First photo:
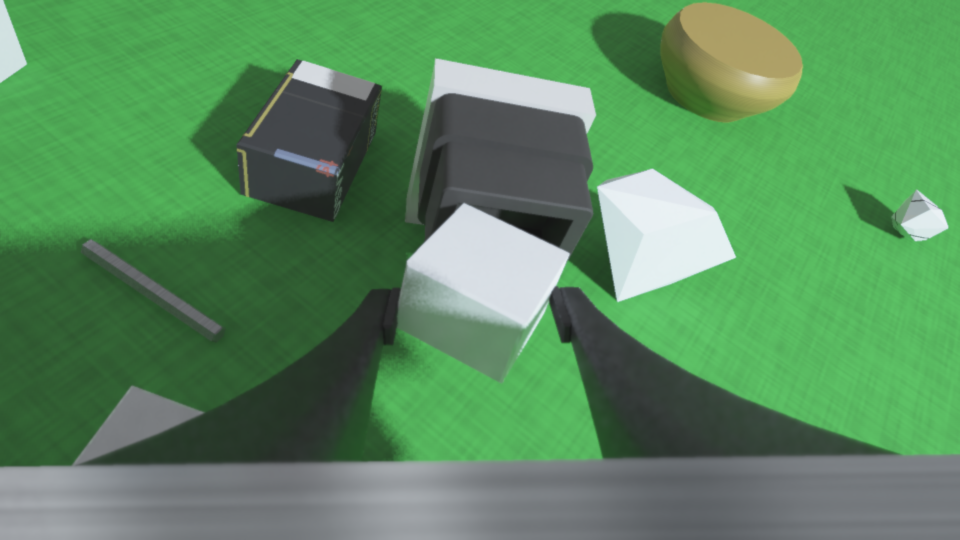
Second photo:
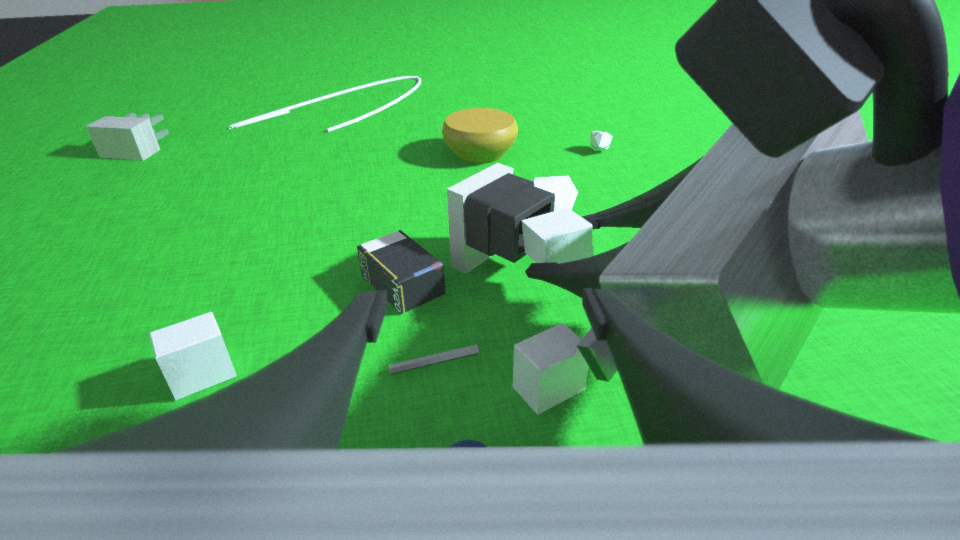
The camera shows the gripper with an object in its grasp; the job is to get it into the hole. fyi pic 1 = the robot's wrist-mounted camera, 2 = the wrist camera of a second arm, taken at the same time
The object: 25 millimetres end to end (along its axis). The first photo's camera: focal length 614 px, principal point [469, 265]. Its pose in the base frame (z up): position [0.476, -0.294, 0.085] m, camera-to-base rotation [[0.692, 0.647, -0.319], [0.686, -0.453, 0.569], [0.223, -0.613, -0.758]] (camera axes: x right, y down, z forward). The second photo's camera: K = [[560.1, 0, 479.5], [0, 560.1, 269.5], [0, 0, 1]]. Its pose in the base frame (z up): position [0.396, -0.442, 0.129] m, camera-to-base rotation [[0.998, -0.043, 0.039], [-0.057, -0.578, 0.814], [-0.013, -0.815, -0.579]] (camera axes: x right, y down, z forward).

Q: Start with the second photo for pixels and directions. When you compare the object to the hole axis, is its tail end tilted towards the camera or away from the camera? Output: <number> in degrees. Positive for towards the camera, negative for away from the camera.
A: 29
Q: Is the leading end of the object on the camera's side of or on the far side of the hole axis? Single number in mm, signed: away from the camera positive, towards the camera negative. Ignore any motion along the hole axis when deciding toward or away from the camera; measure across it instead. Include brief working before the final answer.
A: The second photo: leading end at [545, 230], hole at [534, 228]
The first photo: leading end at [505, 257], hole at [505, 239]
Let g be the gap along the axis, d the offset away from the second photo's camera, and s the offset downward in the second photo
s ≈ -1.2 mm
In the second photo it looks 5.2 mm out along the axis: 0.87 g + 0.49 d = 5.2
In the first photo it looks -0.1 mm across the axis (right is positive): 0.59 d - 0.81 s = -0.1
Solving: g = 7.0 mm, d = -1.8 mm
=> -1.8
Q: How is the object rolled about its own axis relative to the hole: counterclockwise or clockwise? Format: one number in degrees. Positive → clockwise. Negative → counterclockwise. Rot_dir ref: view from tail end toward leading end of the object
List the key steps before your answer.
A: Across its leading end, its midline runs from [523, 236] to [567, 223]
Matched to the hole, that would run from [523, 235] to [567, 224]
So it's rolled about 2° counterclockwise
=> -2
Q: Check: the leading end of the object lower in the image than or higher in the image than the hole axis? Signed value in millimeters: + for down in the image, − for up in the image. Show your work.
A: Leading end at [545, 230], hole at [534, 228]
Gap along the axis ≈ 7.0 mm
Pushed straight in, it lands at [534, 225]
Its miss has a component of 2.5 px up in the image
Scale that way ≈ 2.06 px/mm
Offset = 2.5 / 2.06 = 1.2 mm
=> -1.2
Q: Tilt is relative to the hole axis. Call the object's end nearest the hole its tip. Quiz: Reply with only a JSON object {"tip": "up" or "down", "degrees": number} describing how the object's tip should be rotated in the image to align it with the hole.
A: {"tip": "down", "degrees": 9}
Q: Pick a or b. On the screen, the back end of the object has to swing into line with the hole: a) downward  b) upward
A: b
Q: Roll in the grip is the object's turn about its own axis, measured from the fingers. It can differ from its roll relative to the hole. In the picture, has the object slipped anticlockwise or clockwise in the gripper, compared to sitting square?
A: clockwise
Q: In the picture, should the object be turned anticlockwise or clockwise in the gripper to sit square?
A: anticlockwise
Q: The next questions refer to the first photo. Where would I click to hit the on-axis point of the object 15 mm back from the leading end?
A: [476, 296]
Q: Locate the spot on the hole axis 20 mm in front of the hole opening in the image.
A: [510, 314]
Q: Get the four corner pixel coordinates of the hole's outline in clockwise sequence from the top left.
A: [457, 202], [573, 220], [546, 272], [440, 258]
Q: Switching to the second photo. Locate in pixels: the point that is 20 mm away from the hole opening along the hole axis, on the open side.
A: [569, 242]
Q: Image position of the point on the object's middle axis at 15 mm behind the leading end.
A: [559, 241]
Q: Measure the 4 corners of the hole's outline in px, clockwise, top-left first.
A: [519, 221], [551, 201], [548, 233], [518, 255]
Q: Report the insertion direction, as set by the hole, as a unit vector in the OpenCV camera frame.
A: [-0.75, -0.37, 0.54]
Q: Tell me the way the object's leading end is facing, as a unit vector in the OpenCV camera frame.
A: [-0.33, -0.41, 0.85]
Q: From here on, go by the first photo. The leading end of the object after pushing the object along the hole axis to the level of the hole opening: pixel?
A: [504, 233]
